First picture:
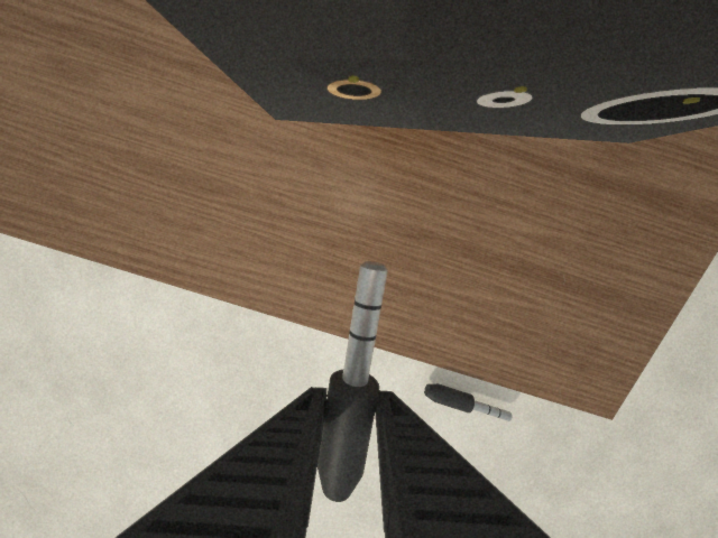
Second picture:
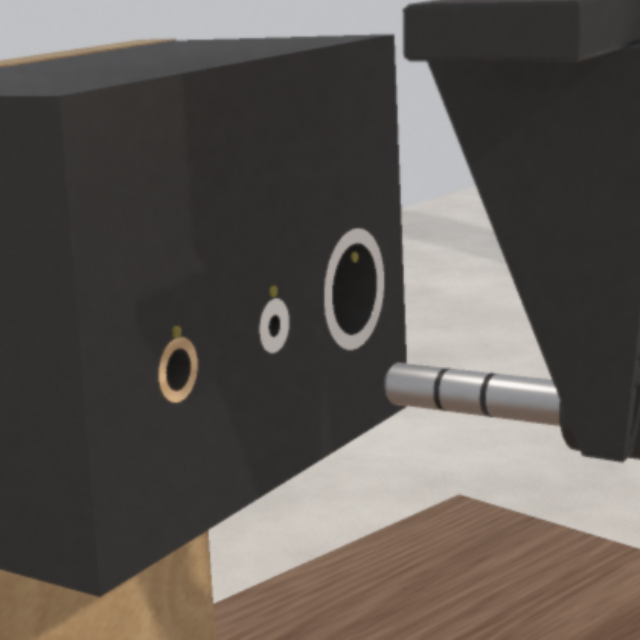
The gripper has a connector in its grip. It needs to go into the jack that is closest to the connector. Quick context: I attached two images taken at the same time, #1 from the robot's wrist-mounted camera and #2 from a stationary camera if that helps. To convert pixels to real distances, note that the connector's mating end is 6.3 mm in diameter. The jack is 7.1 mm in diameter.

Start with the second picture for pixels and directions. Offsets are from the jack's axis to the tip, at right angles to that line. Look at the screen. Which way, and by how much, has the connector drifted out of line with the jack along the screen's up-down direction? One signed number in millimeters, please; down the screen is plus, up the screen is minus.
-3 mm

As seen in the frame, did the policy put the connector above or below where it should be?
Above

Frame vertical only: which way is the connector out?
Toward the top

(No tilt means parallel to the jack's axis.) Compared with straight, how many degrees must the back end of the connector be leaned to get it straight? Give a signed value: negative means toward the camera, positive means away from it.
+5°

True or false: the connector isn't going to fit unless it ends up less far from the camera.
True

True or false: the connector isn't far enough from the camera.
False

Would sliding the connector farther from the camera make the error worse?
Yes
